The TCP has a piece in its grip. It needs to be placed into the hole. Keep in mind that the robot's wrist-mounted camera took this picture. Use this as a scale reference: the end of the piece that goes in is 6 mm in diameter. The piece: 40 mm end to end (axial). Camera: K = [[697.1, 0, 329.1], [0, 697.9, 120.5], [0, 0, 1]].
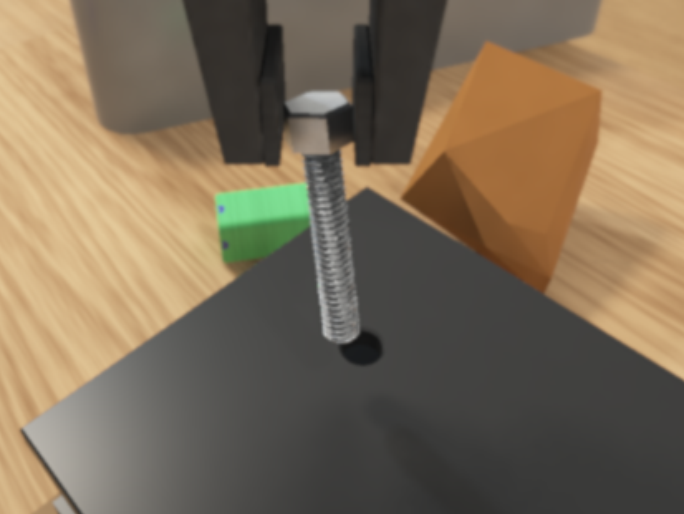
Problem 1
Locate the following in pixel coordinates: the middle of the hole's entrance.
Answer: x=362, y=345
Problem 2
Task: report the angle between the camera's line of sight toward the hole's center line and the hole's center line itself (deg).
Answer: 37°
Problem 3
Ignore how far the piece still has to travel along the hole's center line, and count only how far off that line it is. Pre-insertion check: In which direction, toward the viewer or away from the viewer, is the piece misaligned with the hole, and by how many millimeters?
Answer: Toward the viewer, 7 mm
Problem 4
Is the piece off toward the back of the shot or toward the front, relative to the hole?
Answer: Toward the front
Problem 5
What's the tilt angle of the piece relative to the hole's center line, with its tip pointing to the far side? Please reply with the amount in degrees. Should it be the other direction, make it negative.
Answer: -13
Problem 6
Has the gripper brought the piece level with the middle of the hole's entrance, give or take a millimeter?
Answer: no
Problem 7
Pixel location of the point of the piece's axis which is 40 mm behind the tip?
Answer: x=316, y=104
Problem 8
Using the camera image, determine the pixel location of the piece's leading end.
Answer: x=342, y=332
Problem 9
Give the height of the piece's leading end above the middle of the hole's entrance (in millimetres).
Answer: 12 mm
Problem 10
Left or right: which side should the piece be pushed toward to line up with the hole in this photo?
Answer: right
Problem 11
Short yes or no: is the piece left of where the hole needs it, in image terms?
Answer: Yes
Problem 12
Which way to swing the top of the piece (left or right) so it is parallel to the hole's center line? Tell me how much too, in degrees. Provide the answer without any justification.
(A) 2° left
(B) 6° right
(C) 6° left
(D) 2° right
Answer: B
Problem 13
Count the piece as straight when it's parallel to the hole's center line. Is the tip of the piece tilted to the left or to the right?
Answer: The tip is tilted to the right.
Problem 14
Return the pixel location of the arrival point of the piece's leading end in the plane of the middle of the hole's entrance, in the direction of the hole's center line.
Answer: x=341, y=378
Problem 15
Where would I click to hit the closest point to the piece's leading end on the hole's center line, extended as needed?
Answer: x=364, y=299
